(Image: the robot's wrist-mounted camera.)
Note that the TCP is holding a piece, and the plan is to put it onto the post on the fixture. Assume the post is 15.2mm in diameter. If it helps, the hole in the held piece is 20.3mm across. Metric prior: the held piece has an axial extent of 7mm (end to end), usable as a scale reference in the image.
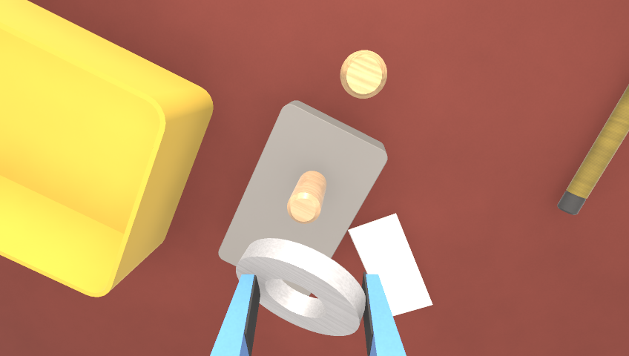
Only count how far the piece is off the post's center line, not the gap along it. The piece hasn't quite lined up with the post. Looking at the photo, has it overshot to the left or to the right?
It has overshot to the right.
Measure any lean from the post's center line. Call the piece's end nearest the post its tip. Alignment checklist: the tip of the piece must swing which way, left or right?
left
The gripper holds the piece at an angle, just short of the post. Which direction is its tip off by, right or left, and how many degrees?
Right, 10 degrees
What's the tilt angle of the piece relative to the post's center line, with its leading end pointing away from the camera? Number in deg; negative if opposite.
-31
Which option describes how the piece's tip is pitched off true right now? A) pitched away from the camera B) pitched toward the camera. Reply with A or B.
B
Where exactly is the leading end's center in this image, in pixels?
[304, 280]
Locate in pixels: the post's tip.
[303, 210]
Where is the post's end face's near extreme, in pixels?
[306, 198]
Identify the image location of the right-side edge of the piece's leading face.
[363, 309]
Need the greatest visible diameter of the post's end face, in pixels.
25
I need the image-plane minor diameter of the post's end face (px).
23
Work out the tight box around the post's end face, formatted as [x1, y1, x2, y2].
[290, 198, 315, 221]
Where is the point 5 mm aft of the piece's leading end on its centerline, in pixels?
[297, 294]
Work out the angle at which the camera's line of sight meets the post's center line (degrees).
24
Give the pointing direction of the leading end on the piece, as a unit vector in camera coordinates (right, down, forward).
[0.39, -0.66, 0.64]
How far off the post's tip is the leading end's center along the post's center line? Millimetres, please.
49.1 mm
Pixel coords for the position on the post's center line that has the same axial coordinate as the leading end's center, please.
[280, 271]
